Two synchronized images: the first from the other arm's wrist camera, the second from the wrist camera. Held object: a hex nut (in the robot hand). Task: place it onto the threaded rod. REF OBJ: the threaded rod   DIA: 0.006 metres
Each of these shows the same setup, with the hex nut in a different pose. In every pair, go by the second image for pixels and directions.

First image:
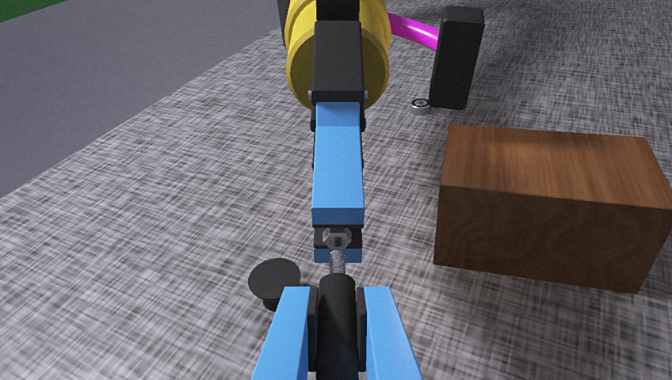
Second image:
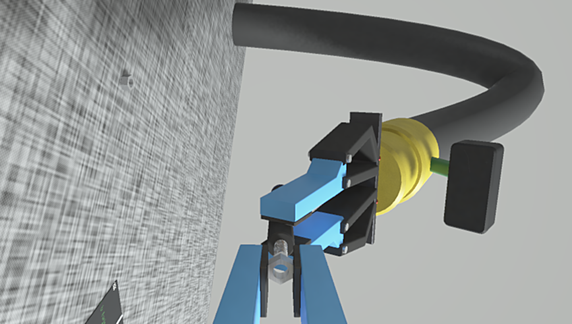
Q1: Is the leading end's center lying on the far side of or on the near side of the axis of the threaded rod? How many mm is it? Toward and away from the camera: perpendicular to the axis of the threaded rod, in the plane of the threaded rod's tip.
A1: 0 mm

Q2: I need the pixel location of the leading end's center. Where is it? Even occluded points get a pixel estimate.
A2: (280, 265)

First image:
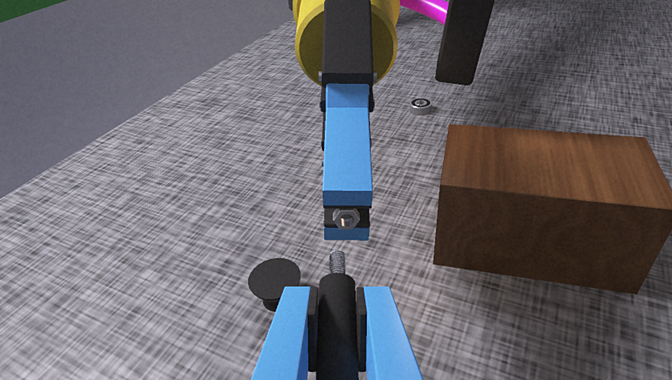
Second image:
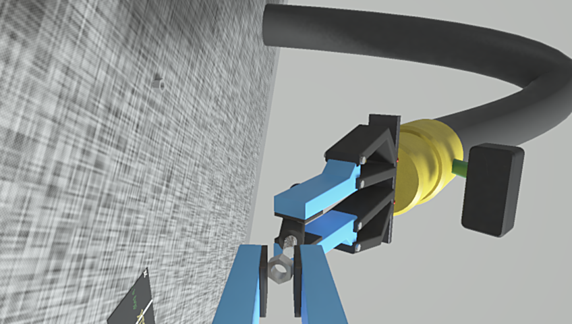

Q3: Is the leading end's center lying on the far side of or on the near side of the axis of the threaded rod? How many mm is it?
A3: near side, 4 mm

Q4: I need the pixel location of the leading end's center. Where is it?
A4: (282, 265)

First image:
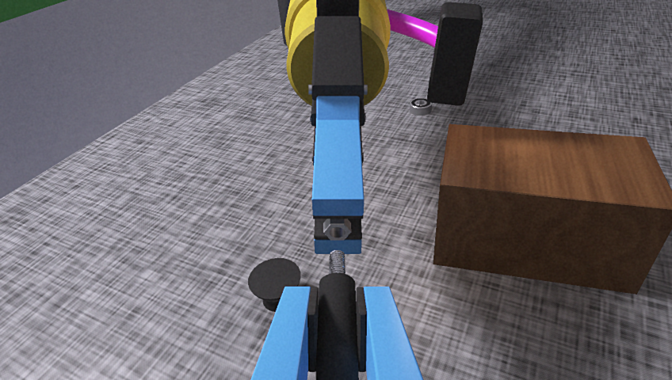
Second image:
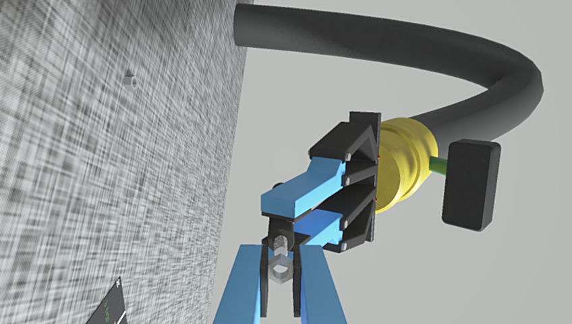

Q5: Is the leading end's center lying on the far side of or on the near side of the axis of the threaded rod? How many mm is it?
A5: 0 mm

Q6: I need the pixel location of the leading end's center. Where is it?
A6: (280, 265)

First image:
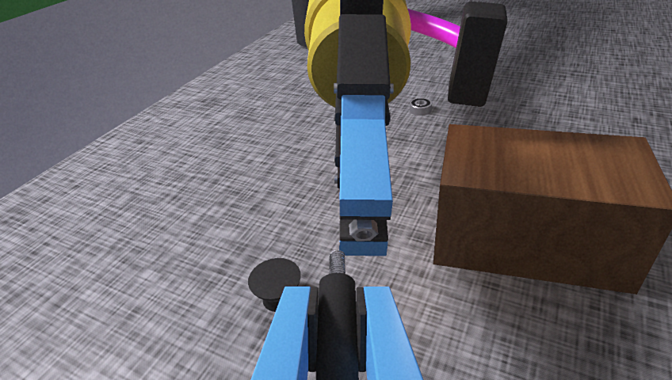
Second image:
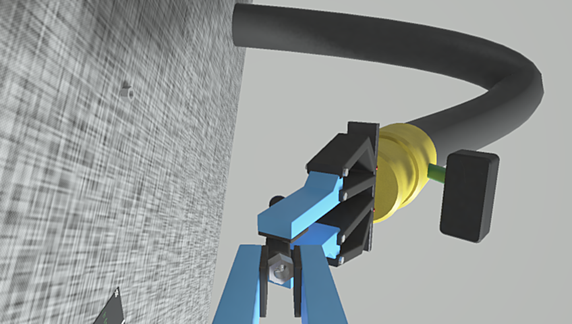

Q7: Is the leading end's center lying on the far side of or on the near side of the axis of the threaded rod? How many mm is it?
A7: near side, 10 mm

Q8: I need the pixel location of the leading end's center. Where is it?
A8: (279, 265)
